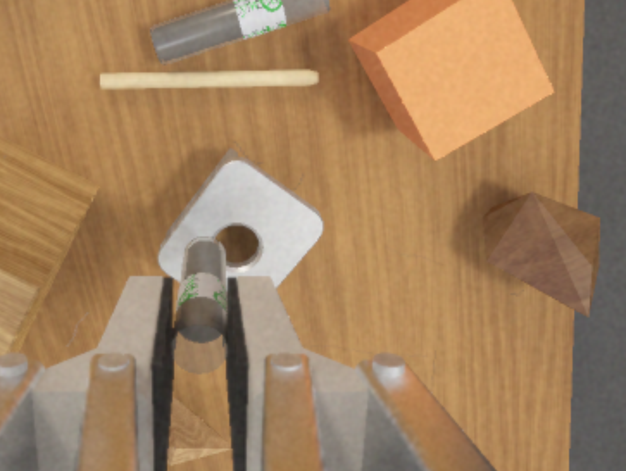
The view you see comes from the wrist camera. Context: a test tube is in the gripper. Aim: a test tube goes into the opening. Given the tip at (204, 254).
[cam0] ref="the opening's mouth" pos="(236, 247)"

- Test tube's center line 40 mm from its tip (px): (200, 326)
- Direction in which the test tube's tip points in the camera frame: [0.03, -0.37, 0.93]
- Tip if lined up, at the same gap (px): (237, 269)
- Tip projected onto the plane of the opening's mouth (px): (205, 233)
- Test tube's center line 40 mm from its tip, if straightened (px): (200, 326)

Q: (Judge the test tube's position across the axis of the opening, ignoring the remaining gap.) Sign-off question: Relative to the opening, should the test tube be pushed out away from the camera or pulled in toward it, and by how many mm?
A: Out away from the camera, 4.6 mm

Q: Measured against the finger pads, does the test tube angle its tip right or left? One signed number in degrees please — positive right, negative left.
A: 2
